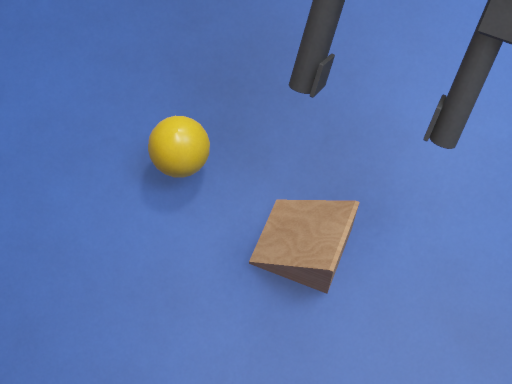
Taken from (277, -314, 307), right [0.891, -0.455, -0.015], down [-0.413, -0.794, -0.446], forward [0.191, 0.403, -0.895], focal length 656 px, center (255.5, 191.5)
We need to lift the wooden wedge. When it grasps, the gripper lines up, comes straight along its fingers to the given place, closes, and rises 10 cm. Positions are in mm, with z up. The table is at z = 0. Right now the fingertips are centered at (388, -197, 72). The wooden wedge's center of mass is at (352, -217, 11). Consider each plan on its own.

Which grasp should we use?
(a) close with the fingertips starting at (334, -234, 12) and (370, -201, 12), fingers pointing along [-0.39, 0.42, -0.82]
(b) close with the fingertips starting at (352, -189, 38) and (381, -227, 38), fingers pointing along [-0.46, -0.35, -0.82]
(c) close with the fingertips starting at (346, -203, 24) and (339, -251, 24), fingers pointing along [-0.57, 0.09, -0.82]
(a)

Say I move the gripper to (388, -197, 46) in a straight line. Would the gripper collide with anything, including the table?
No
